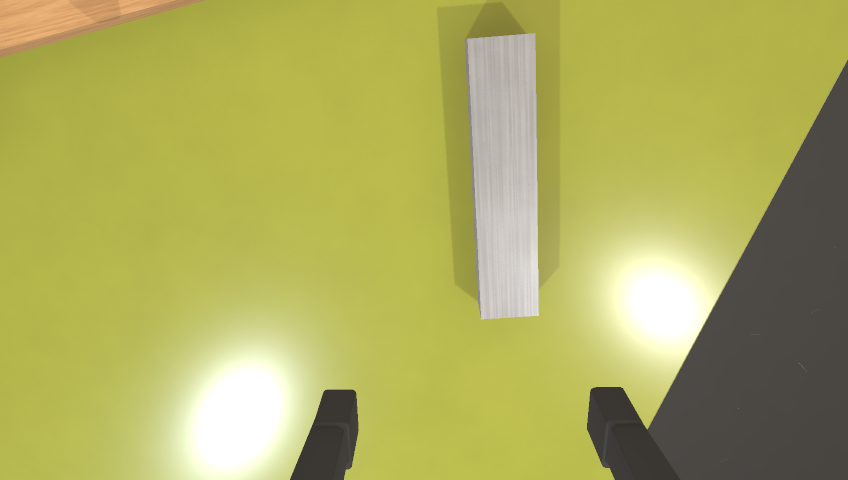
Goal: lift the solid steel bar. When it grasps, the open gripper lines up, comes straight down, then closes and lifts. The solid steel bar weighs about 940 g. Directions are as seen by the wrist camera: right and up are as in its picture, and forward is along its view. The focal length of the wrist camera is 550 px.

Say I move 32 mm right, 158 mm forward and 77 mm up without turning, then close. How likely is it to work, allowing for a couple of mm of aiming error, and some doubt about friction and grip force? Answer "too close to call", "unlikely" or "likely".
likely
